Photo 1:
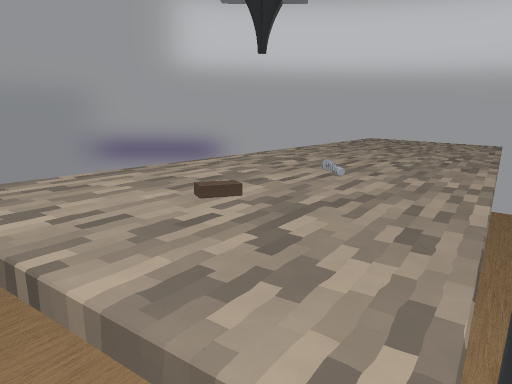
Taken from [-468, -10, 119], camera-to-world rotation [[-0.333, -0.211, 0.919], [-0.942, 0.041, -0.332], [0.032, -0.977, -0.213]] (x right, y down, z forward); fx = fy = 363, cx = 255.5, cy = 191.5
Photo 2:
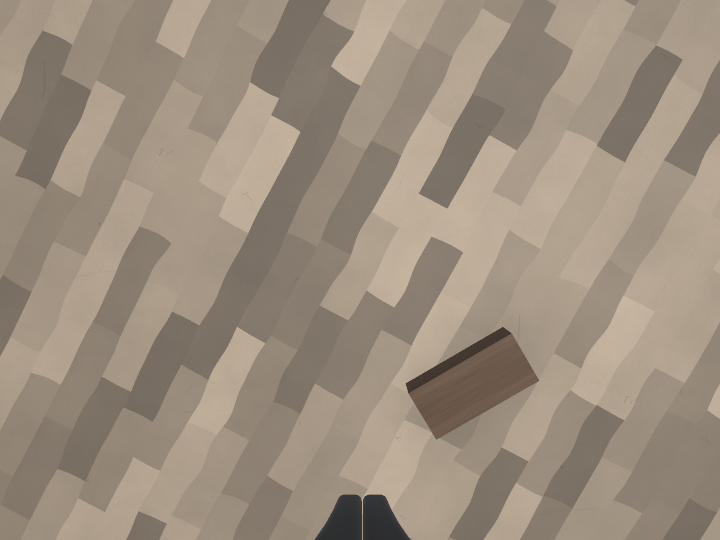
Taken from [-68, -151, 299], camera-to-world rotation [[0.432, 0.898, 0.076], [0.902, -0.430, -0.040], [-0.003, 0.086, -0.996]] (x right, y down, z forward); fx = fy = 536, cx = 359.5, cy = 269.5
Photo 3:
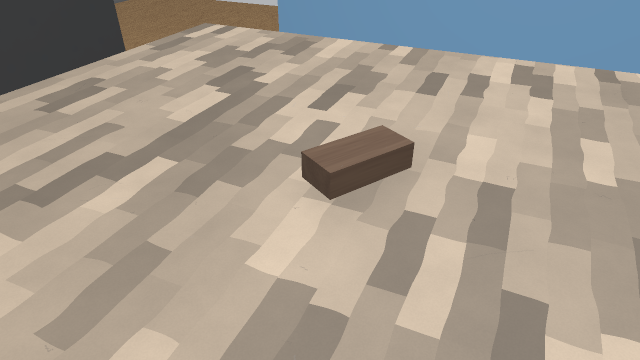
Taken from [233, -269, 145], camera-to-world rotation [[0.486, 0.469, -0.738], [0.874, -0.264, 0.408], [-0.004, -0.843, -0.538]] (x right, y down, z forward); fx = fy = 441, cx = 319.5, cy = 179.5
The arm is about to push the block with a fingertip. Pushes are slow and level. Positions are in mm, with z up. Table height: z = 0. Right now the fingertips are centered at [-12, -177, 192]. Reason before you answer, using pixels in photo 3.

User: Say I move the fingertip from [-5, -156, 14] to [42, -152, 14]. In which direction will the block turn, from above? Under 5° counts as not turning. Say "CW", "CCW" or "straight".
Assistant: Center of mass: [358, 159]
Path: [296, 134] to [338, 164]
Looking along the push, its line passes 18 mm right of the center of mass.
Pushing on the right turns it counterclockwise.
Answer: CCW
